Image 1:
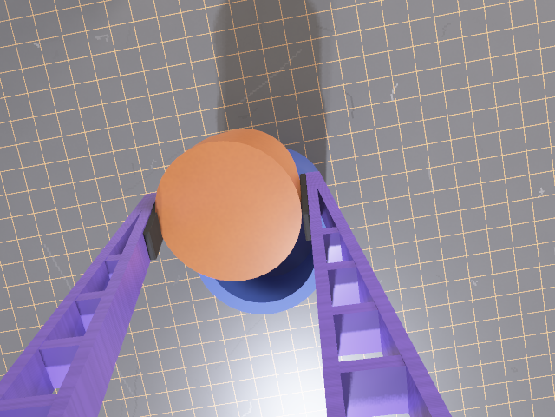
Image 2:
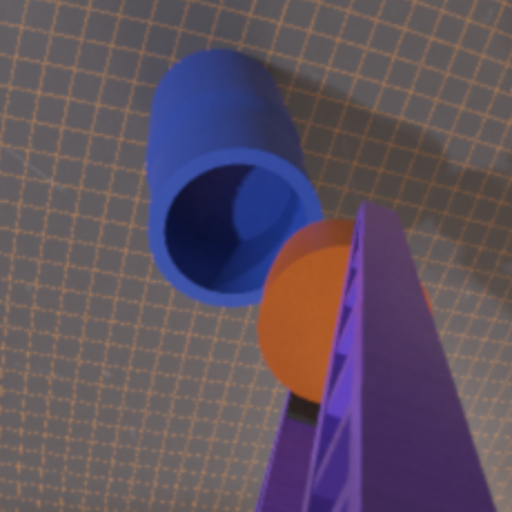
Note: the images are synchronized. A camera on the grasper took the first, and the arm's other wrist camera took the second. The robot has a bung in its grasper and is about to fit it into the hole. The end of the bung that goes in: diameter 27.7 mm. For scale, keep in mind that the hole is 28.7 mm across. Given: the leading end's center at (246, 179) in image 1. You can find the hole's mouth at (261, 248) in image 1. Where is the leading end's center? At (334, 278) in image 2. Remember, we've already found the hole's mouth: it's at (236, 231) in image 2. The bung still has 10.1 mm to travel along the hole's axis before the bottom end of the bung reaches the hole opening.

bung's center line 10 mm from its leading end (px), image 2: (339, 298)
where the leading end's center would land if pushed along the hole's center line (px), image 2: (325, 253)
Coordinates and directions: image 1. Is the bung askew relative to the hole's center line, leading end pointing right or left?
right
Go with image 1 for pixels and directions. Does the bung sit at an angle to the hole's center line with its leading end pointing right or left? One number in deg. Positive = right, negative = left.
5
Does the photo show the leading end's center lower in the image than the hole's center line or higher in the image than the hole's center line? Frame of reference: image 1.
higher
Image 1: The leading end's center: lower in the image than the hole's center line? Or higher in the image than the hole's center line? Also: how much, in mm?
19.0 mm higher
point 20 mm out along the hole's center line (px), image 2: (245, 281)
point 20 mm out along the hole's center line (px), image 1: (255, 270)
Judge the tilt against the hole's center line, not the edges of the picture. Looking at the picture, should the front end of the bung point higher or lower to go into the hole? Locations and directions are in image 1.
lower
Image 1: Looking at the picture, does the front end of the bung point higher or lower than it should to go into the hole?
higher
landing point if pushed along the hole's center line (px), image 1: (250, 173)
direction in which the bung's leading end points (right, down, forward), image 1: [0.11, -0.33, 0.94]
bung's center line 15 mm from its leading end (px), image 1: (235, 200)
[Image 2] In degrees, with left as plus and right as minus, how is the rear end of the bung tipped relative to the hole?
+4°
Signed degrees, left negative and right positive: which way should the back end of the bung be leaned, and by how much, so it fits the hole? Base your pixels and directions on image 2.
+4°
